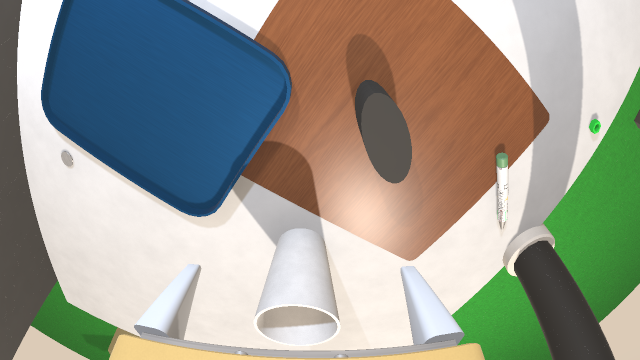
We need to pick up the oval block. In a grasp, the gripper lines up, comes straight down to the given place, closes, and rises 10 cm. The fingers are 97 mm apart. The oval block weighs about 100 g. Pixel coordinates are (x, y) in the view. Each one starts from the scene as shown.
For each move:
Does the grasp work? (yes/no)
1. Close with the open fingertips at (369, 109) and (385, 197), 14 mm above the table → no
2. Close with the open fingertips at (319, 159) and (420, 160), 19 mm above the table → yes
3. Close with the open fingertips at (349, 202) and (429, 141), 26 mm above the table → no
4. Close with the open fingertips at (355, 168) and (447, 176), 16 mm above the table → no
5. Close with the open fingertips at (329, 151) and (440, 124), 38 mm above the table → yes
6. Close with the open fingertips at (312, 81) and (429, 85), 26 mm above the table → no
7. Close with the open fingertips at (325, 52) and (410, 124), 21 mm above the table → no
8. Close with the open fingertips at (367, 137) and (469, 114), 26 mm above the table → no
